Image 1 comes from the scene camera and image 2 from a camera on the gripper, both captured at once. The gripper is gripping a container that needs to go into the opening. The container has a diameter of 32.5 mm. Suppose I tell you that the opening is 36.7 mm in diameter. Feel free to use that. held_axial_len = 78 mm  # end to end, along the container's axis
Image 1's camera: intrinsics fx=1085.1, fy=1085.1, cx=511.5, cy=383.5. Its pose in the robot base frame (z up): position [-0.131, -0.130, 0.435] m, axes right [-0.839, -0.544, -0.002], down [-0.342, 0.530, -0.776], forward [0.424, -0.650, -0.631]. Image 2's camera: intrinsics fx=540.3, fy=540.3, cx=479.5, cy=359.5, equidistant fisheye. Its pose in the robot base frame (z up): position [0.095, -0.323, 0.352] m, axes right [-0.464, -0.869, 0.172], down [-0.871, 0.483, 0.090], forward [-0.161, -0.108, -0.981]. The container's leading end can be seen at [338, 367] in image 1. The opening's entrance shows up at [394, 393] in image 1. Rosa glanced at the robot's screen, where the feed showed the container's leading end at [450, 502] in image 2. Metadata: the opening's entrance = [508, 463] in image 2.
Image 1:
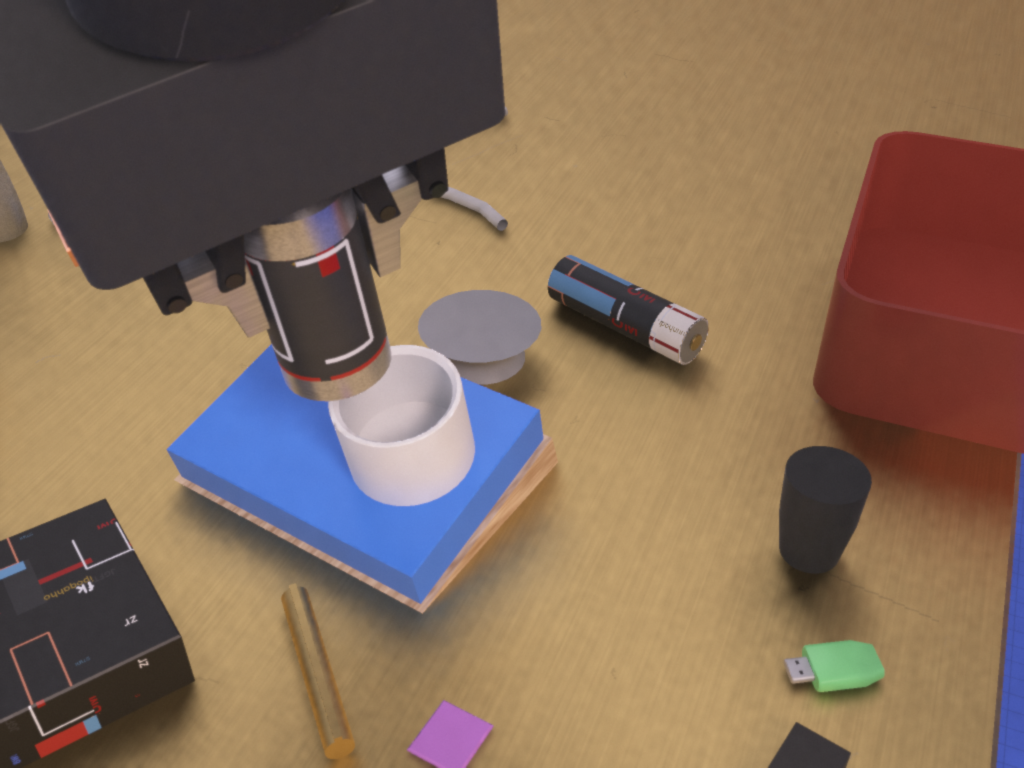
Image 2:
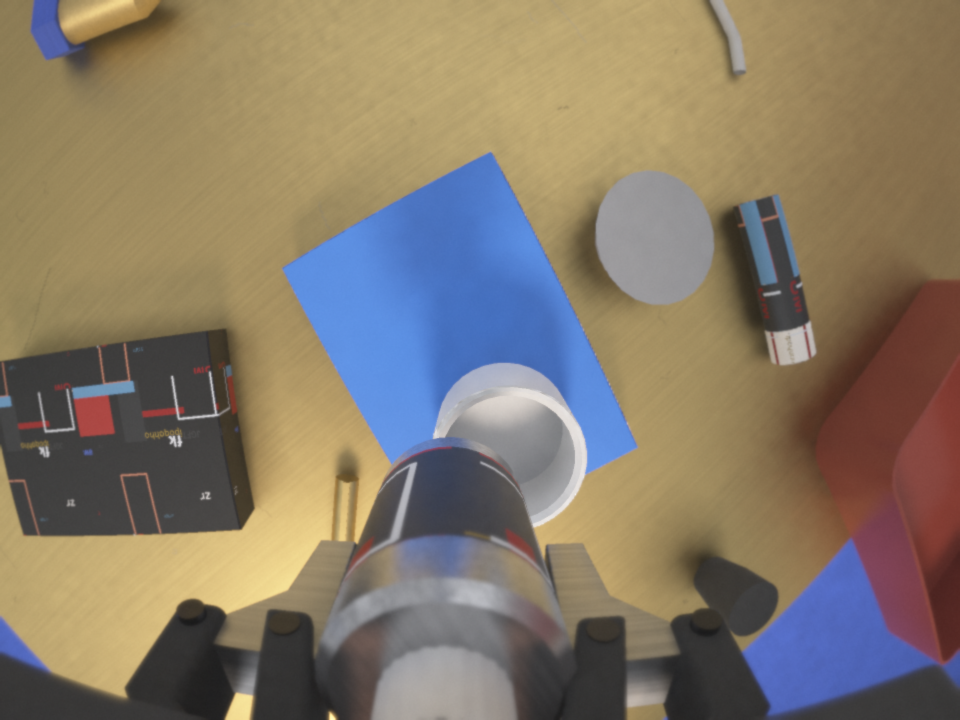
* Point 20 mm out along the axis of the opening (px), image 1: [382, 350]
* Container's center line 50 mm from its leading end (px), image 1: [297, 230]
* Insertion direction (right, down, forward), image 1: [0.11, 0.66, 0.74]
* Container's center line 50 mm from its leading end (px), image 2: [446, 627]
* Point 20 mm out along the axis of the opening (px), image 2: [512, 494]
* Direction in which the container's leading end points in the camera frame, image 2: [-0.04, -0.12, 0.99]
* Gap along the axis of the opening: 22.5 mm
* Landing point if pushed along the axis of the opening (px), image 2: [454, 466]
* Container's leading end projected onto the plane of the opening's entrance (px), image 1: [355, 415]
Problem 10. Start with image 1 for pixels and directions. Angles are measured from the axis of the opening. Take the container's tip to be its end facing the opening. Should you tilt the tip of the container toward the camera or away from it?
away
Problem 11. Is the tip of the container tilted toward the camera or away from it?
toward
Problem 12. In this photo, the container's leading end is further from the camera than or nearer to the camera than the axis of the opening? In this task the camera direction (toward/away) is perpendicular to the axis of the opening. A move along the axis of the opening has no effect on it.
Nearer
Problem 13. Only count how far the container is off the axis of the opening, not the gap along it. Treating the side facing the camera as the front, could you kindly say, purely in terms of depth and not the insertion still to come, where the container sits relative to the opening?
In front of it
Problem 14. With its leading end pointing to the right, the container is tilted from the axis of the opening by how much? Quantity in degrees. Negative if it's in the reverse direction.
-1.4
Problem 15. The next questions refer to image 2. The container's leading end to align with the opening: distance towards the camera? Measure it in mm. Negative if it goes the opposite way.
0.9
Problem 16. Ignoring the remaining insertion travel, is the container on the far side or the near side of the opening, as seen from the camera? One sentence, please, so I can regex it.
It is on the far side.
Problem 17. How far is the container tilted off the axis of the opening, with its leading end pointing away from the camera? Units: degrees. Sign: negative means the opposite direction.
3.9
